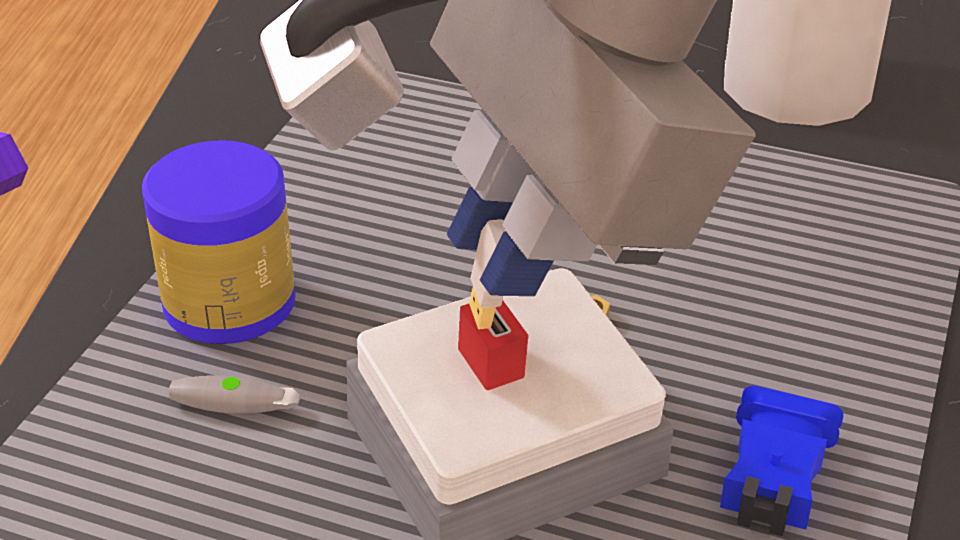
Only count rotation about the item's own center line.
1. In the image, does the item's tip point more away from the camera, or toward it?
Away

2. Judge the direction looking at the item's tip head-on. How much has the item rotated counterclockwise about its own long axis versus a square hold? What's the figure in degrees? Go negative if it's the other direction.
11
